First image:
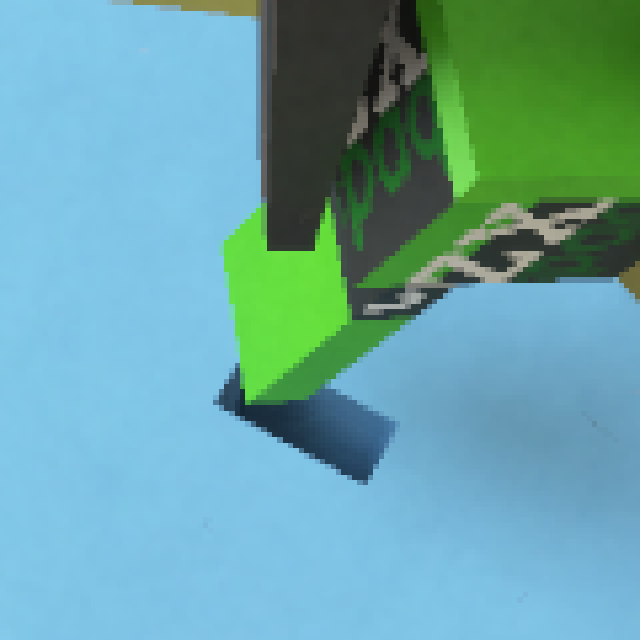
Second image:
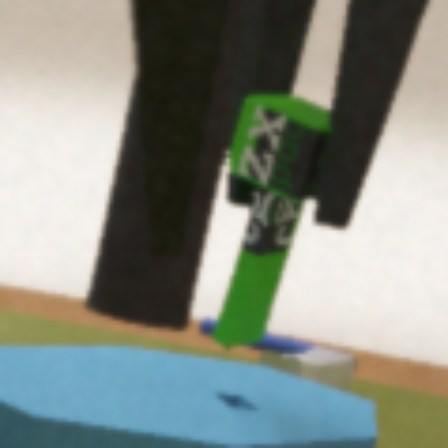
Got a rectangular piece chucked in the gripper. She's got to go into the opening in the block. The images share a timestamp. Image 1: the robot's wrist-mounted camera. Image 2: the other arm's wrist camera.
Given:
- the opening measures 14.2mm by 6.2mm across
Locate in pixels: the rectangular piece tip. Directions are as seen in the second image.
[236, 342]

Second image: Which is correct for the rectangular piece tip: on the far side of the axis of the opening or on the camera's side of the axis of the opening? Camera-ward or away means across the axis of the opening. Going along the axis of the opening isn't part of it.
Far side

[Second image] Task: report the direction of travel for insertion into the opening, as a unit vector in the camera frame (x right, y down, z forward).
[-0.10, 0.97, 0.23]

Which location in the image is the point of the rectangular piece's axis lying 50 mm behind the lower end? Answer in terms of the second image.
[304, 119]

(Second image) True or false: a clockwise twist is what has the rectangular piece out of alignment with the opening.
True

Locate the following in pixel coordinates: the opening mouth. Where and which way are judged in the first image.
[306, 414]

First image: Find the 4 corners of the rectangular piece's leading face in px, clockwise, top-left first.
[229, 258], [266, 257], [288, 393], [251, 395]

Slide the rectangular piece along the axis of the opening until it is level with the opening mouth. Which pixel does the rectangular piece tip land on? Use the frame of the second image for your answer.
[229, 395]

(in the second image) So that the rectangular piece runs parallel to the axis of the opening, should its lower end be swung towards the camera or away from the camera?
Towards

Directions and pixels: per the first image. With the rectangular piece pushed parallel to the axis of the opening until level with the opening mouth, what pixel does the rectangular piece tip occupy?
[248, 378]

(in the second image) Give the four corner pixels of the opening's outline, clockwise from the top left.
[212, 393], [239, 395], [260, 410], [232, 408]

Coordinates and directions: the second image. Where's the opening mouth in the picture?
[236, 401]

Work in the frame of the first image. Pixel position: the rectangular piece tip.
[258, 325]

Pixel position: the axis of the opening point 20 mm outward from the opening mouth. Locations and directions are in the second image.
[248, 307]

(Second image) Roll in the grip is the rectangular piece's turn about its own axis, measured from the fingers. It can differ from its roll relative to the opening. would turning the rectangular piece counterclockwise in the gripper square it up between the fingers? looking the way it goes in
no

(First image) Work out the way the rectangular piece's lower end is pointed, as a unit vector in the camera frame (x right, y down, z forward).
[-0.23, 0.21, 0.95]

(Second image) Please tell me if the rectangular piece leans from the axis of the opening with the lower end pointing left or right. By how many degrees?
Left, 9.2°

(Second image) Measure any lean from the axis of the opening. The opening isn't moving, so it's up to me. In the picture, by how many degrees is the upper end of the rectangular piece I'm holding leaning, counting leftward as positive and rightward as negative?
-9.2°
